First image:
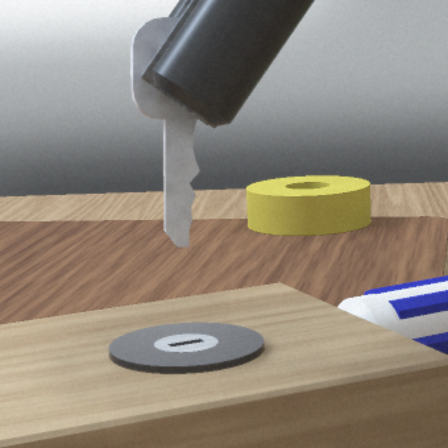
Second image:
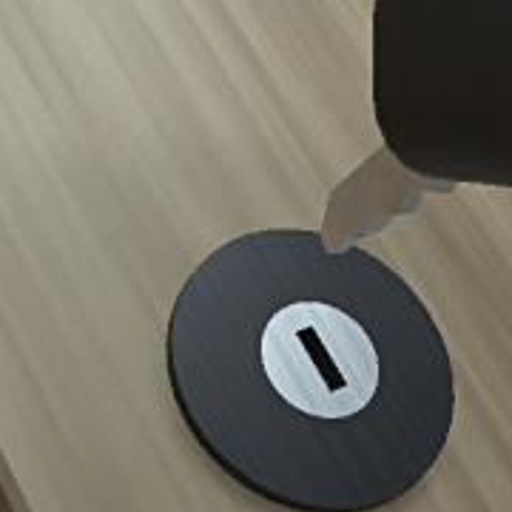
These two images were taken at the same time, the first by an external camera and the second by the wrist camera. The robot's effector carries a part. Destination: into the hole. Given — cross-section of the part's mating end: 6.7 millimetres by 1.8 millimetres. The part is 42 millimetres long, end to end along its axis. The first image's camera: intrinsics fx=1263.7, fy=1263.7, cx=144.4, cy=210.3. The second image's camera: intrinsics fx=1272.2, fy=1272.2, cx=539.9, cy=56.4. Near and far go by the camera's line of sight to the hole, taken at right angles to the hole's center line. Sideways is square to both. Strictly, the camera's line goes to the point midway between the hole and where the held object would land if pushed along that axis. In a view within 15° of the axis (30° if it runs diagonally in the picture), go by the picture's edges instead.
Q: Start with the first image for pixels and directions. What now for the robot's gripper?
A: Tilt the part's upper end 3 deg left and 7 deg towards the camera, pivoting on its leading end. Twist it 11 deg counterclockwise, as seen from its upper end. Move the part 9.3 mm away from the camera. Then slide it straight in.
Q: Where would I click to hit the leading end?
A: (182, 246)
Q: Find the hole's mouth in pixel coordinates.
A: (186, 343)
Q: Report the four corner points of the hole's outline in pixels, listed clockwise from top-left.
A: (167, 344), (200, 338), (205, 341), (171, 347)
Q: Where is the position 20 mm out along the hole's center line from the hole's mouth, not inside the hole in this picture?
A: (180, 243)
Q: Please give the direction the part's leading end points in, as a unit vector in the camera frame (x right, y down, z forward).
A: [0.01, 1.00, 0.05]
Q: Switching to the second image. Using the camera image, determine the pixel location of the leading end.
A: (331, 242)
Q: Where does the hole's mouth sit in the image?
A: (321, 358)
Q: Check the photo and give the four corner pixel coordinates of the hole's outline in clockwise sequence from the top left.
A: (294, 332), (312, 325), (347, 385), (330, 393)
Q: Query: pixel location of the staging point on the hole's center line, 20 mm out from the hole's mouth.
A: (417, 251)
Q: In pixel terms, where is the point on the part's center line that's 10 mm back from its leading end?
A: (400, 183)
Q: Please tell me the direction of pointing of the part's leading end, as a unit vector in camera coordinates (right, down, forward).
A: [-0.65, 0.56, 0.52]
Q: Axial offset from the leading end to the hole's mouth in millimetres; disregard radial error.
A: 21.2 mm
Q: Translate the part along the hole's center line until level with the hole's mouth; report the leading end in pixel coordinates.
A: (233, 362)
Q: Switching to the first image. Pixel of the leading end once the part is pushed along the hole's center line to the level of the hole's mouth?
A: (188, 356)
